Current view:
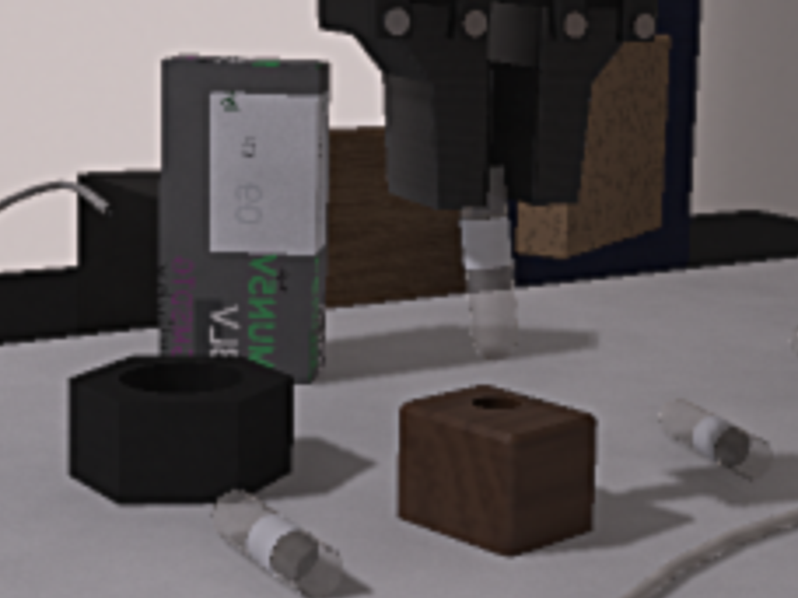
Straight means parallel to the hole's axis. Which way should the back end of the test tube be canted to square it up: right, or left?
It should be canted right.
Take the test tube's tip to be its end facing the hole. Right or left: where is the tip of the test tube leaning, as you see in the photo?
right
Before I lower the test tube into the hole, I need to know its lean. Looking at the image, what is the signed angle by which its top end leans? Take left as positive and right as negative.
7°
